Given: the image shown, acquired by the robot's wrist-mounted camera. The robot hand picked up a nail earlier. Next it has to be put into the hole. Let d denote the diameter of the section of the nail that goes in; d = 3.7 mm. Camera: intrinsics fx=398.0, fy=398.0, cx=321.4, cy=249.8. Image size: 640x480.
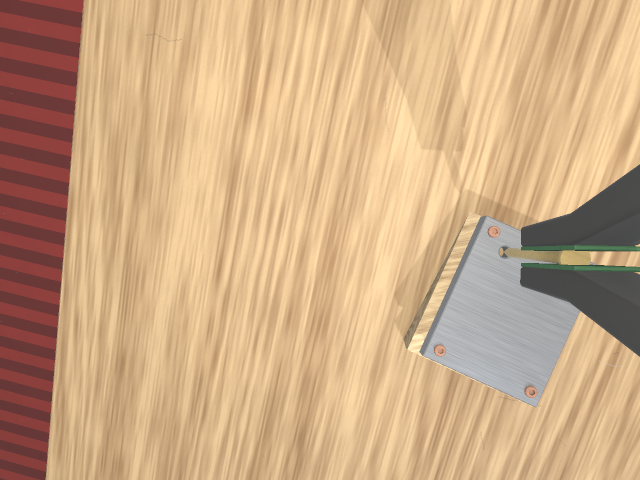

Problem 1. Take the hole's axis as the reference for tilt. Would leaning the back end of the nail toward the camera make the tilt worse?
Yes
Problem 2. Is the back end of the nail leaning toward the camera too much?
Yes
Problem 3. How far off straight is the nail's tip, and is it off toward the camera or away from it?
2°, away from the camera
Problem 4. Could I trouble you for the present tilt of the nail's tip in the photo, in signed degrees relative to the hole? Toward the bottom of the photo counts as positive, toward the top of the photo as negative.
-2°
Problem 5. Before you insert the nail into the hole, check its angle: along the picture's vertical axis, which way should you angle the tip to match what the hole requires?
Down
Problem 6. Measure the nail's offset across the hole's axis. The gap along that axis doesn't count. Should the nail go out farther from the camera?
Yes
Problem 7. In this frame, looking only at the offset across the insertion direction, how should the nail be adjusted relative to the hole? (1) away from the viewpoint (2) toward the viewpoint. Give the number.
1
